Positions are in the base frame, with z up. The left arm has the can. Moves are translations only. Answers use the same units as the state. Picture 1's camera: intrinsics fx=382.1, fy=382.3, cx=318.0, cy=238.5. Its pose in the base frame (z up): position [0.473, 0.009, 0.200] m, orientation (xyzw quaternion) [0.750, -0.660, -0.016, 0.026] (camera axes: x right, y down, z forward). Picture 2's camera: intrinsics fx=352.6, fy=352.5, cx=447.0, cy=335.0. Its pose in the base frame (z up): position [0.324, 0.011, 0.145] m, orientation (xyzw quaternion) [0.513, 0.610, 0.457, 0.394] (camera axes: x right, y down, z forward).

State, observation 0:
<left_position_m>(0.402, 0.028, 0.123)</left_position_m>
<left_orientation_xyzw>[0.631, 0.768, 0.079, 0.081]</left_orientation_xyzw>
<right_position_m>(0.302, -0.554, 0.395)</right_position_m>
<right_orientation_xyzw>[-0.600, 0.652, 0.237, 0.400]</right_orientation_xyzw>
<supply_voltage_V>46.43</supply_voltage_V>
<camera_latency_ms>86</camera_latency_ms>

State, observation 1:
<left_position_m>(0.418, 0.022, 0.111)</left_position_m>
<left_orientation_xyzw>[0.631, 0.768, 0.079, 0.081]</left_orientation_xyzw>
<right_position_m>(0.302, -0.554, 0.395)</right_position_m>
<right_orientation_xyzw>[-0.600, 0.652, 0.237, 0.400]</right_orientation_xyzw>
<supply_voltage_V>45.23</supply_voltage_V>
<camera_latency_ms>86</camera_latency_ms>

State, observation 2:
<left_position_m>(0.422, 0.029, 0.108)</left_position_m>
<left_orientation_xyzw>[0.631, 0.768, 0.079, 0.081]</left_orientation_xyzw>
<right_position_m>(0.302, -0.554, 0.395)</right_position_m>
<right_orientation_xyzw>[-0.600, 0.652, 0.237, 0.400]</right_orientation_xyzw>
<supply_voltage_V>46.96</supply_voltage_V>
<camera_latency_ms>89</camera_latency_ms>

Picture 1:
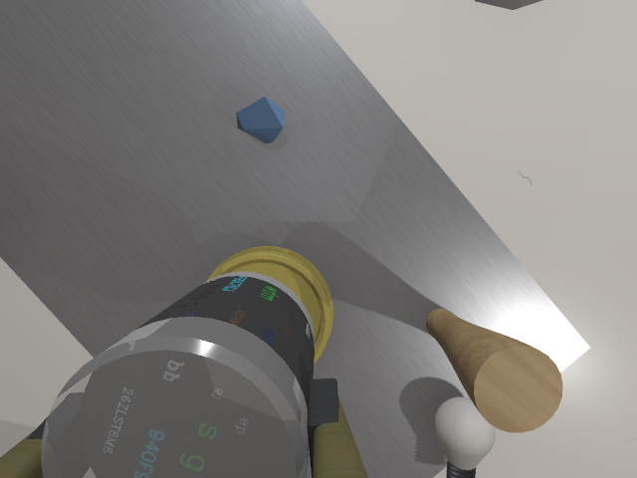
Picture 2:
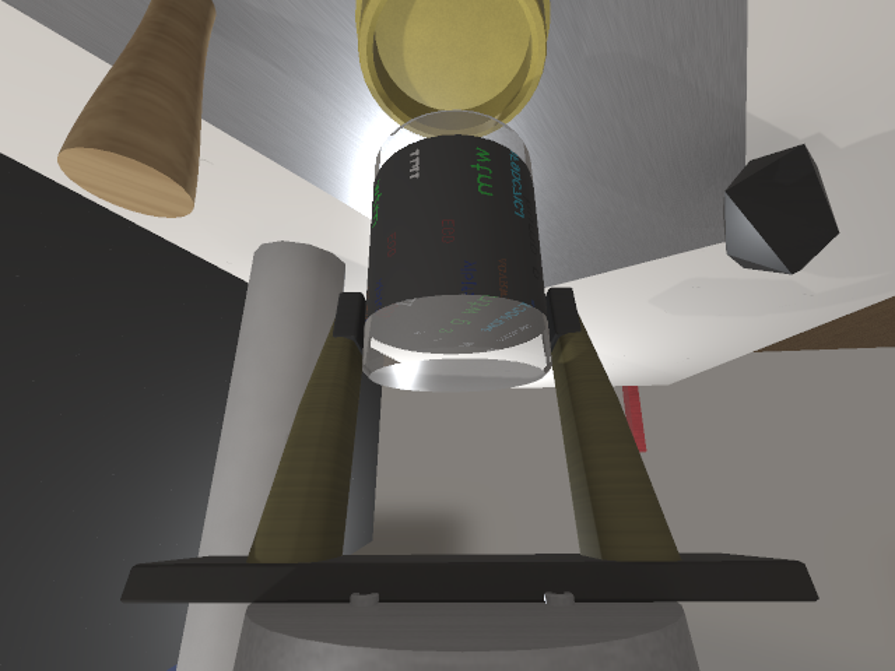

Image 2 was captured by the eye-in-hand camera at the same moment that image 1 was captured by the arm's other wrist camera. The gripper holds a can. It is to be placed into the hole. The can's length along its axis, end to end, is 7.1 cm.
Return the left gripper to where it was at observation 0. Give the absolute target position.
(0.402, 0.028, 0.123)
